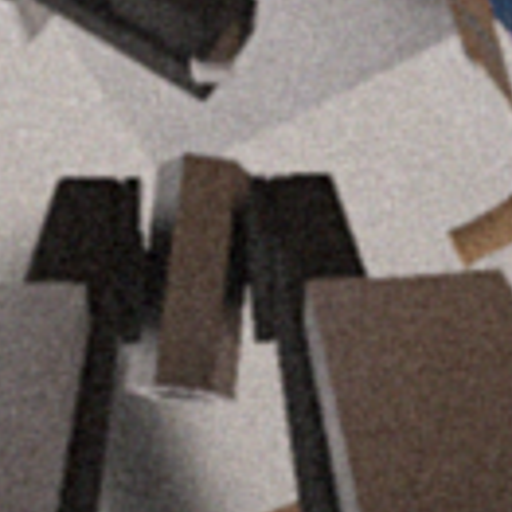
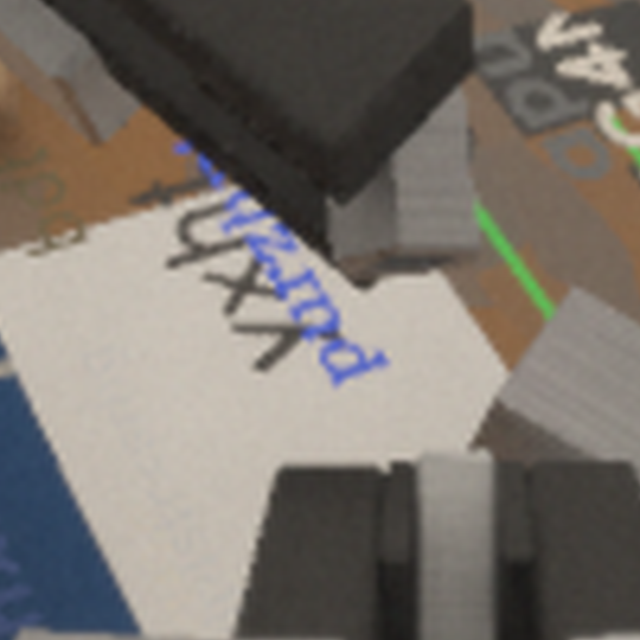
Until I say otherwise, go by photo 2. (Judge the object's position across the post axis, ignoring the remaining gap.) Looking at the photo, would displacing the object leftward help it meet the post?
No

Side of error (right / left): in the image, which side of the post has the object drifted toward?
Left

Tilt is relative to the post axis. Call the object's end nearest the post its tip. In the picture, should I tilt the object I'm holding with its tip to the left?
Yes

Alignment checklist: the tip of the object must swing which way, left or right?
left
